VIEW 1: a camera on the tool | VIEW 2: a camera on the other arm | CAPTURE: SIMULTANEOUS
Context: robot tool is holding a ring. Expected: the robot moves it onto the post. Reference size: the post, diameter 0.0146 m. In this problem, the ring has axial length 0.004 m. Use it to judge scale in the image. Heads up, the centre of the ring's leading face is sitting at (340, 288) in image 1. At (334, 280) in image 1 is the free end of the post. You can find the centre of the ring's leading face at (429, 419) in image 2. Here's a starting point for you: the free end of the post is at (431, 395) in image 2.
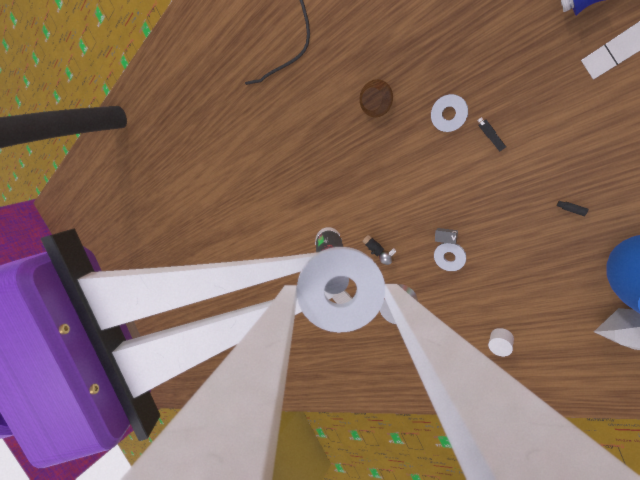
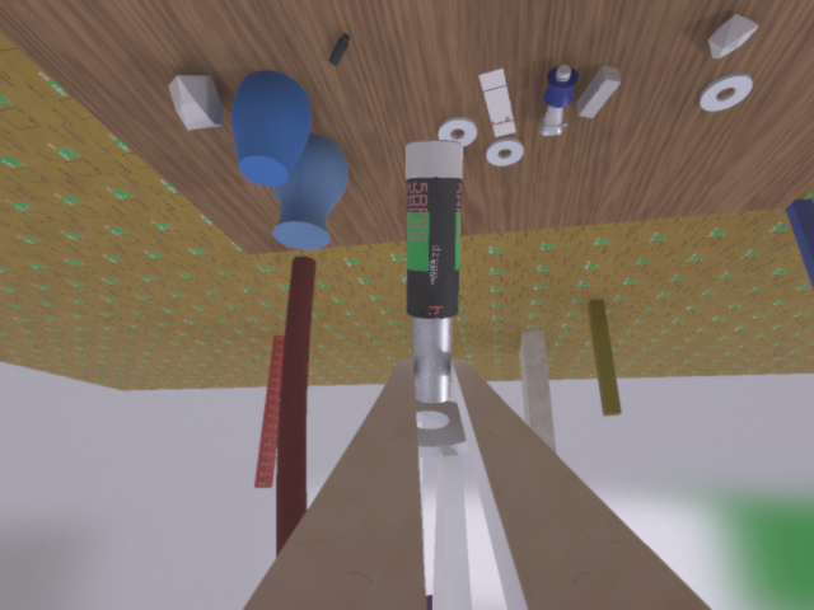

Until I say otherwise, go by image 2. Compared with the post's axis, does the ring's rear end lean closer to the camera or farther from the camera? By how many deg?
0°
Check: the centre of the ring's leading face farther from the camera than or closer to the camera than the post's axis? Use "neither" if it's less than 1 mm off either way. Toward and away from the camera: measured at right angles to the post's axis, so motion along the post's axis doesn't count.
farther
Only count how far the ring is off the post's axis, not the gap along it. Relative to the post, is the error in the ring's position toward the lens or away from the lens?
Away from the lens
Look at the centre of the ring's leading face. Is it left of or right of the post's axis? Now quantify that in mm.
left, 0.7 mm
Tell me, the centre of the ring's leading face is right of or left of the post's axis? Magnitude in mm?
left, 0.7 mm
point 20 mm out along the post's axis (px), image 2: (430, 443)
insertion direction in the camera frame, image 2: [0.00, -0.98, -0.20]
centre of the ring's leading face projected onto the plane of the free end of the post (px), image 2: (429, 393)
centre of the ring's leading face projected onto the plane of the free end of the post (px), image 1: (338, 280)
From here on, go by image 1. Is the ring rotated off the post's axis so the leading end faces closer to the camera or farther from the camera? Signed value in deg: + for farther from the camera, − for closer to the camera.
0
